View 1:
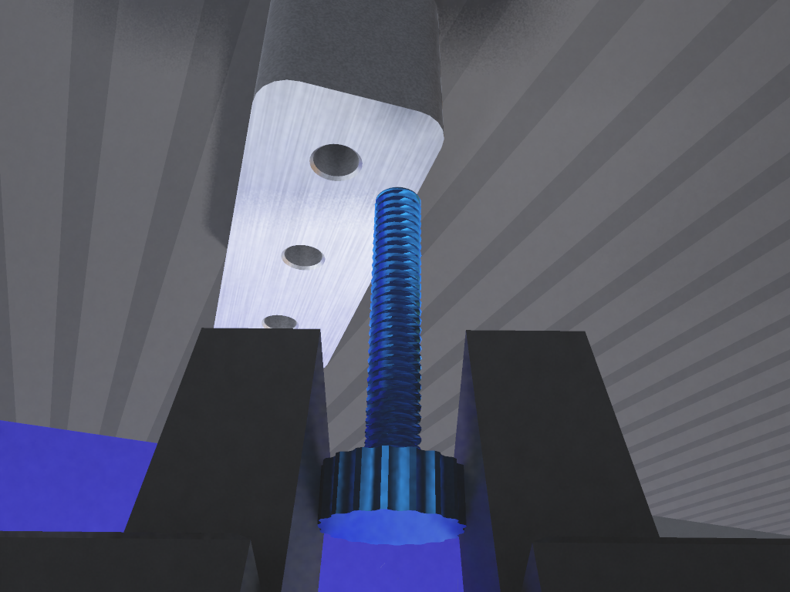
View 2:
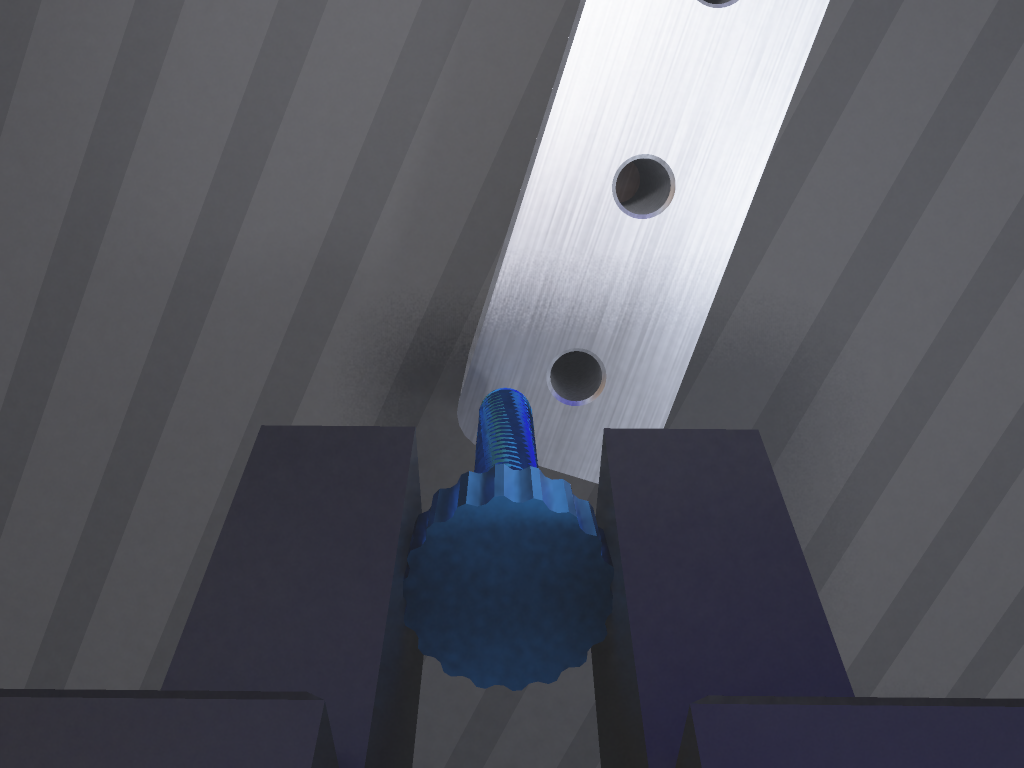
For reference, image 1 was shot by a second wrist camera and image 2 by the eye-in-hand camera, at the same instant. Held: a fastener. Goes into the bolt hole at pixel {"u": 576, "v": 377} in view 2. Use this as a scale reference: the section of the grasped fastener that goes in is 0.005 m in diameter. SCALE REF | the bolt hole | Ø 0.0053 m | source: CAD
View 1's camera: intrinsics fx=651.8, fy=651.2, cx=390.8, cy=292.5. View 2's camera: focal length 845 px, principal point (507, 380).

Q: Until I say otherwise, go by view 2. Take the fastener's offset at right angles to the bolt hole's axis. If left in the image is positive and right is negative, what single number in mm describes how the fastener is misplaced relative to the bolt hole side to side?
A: +7 mm

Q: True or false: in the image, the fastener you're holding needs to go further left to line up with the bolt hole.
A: False

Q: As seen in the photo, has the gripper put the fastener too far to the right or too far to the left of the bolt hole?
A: It has put it too far to the left.
